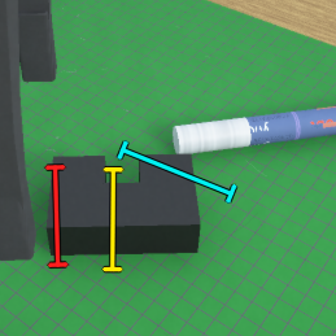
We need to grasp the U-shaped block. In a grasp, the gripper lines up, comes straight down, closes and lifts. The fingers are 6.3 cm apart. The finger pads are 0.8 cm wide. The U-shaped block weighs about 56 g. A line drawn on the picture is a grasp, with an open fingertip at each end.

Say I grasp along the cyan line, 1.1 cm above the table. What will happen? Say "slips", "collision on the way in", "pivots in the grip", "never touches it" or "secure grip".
slips
